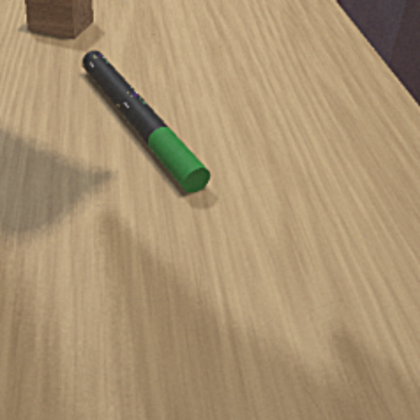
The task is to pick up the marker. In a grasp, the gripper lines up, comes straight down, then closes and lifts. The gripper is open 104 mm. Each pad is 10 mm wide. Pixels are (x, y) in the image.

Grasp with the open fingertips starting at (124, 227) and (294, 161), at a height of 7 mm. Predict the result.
The fingers miss it, and close on air.
